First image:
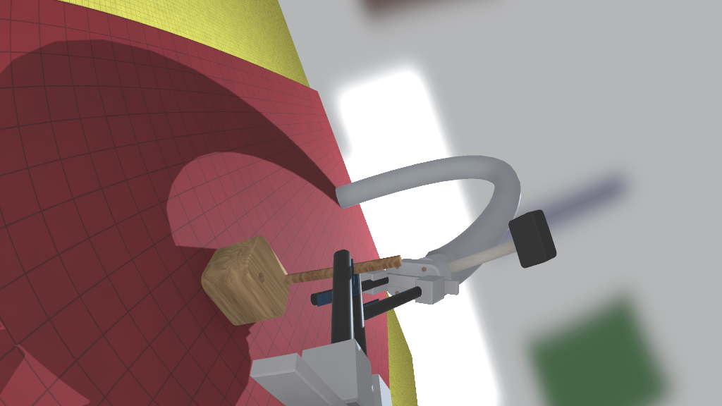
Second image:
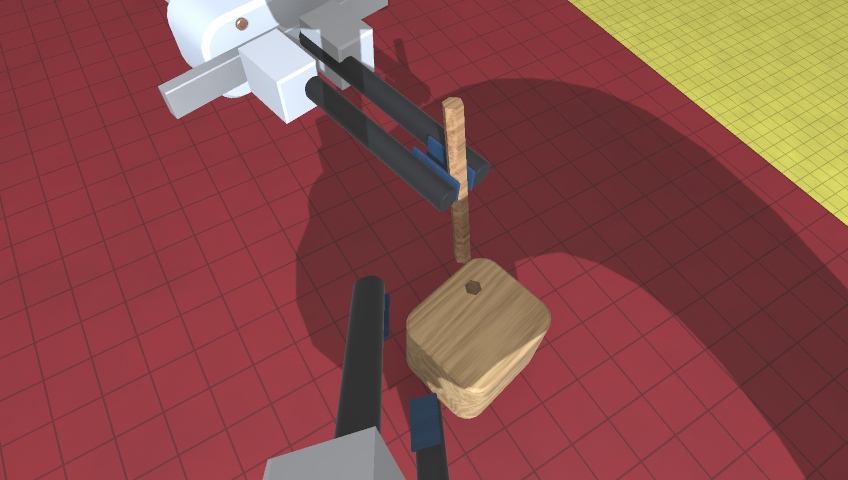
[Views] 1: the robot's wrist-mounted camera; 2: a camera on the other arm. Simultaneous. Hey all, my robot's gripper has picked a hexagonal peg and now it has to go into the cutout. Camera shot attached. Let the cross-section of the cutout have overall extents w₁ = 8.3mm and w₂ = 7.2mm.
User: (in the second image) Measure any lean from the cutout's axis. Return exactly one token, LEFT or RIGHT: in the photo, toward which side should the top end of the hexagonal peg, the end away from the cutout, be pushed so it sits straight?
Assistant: RIGHT

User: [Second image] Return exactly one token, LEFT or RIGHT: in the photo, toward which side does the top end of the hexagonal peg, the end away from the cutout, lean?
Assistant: LEFT

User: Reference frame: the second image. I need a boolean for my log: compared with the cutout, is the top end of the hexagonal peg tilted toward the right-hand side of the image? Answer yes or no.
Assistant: no

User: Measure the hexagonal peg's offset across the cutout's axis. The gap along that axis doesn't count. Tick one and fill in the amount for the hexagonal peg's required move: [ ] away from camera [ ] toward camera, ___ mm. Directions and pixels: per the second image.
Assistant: Toward camera, 2 mm

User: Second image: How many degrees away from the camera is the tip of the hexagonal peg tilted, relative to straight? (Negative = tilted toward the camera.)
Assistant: -6°

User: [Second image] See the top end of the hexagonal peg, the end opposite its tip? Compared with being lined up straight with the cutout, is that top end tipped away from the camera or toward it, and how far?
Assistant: Away from the camera, 6 degrees.

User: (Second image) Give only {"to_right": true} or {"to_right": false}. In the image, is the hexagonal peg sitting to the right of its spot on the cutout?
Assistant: {"to_right": false}

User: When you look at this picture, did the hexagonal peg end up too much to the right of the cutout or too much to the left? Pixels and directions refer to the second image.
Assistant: left
